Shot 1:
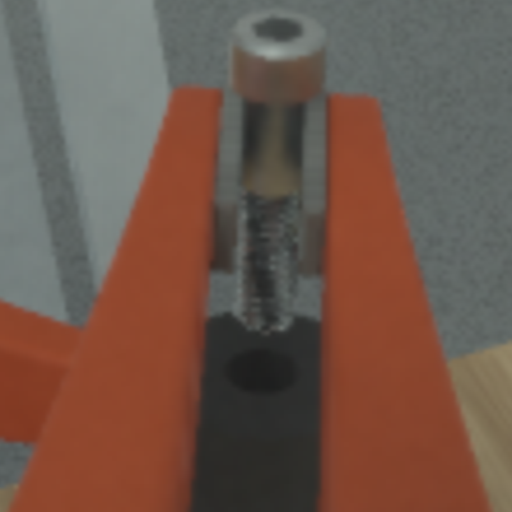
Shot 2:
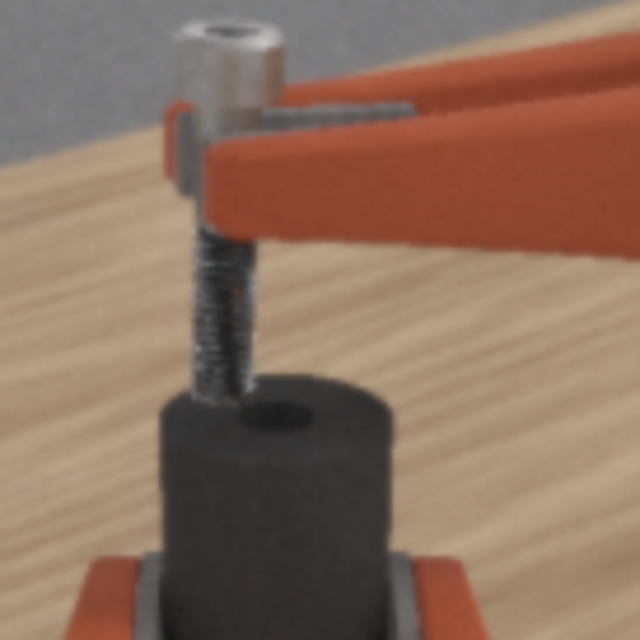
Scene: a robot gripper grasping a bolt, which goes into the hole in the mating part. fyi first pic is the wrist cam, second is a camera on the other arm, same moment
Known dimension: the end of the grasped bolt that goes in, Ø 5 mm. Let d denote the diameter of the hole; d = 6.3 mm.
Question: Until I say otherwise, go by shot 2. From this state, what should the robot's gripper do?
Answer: Move the bolt 4 mm right and 1 mm away from the camera. Then slide it straight in.
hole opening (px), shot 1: [262, 371]
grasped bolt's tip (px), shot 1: [264, 317]
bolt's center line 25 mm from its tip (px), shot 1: [277, 58]
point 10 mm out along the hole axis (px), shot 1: [266, 268]
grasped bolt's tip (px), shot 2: [221, 394]
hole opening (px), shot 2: [276, 416]
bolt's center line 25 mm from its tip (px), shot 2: [229, 67]
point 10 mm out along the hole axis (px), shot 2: [276, 294]
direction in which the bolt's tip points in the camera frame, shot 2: [-0.03, 0.92, 0.39]
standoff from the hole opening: 2 mm
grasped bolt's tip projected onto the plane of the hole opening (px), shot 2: [222, 423]
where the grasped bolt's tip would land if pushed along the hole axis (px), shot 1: [263, 341]
